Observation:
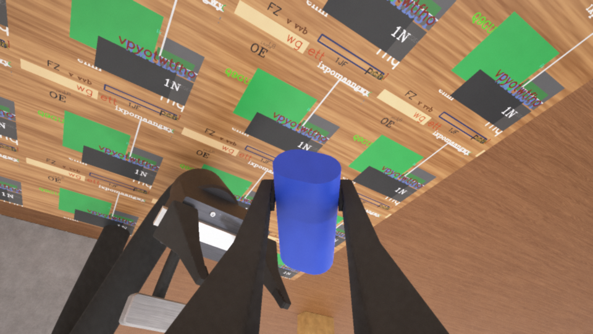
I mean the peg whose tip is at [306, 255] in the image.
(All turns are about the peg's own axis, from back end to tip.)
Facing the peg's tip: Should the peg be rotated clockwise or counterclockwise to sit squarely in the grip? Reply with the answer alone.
Clockwise
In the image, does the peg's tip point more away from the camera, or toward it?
Away
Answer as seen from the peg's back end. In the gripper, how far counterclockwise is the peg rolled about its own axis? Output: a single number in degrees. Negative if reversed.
-20
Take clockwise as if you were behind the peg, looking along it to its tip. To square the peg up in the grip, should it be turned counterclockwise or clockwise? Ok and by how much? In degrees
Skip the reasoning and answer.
Counterclockwise, 20 degrees
